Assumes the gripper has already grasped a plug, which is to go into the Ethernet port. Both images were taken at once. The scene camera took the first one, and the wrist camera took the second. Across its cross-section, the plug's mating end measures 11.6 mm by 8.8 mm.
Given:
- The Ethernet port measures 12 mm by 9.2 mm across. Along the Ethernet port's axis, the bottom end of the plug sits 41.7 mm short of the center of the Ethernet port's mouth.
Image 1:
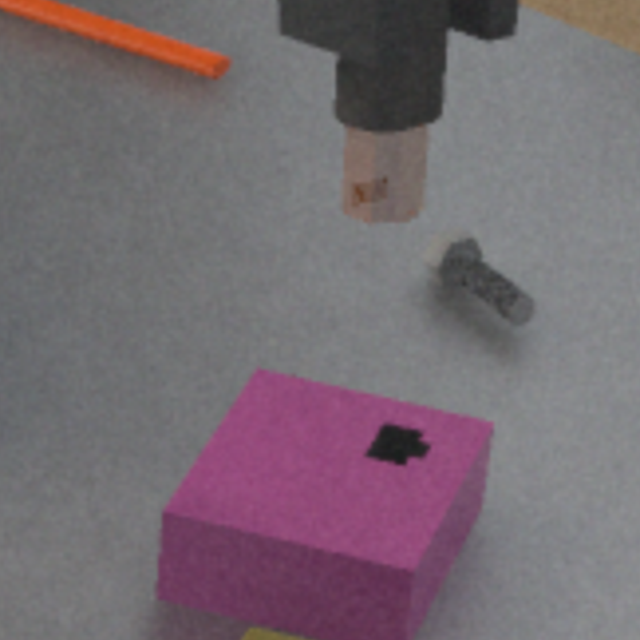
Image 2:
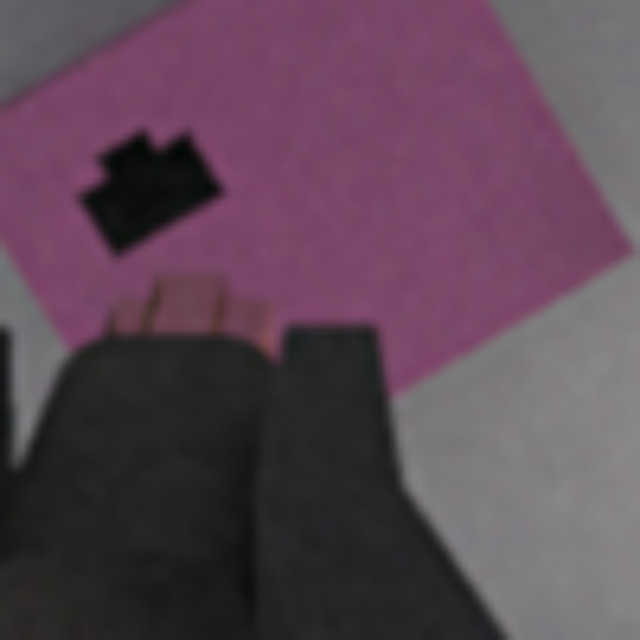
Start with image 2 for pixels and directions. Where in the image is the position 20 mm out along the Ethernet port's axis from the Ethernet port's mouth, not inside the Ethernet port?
[137, 238]
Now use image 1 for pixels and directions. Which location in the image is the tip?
[382, 211]
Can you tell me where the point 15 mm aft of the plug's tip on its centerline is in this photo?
[388, 117]
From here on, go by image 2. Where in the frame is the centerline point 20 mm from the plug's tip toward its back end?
[164, 447]
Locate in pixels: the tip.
[194, 339]
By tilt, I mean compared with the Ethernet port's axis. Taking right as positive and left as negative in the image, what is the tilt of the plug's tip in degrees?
4°
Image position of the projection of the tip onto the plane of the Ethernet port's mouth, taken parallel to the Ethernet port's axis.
[212, 230]
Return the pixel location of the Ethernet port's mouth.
[151, 195]
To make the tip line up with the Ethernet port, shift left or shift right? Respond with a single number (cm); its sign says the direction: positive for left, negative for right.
+0.55
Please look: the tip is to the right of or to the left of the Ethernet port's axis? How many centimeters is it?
0.55 cm right
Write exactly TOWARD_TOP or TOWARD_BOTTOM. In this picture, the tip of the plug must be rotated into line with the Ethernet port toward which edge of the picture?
TOWARD_BOTTOM
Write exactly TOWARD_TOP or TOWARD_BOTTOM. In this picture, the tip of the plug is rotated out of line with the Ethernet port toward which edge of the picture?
TOWARD_TOP
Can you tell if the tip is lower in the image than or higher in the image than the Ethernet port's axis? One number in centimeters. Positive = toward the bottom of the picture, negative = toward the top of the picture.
+0.33
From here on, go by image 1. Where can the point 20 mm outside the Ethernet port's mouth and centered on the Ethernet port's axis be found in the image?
[407, 335]
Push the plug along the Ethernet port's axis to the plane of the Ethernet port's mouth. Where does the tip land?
[355, 445]
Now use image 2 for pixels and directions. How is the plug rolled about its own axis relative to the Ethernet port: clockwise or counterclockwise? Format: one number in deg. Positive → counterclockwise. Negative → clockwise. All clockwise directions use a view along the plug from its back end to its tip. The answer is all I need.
-30
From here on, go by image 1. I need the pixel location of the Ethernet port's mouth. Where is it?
[394, 444]
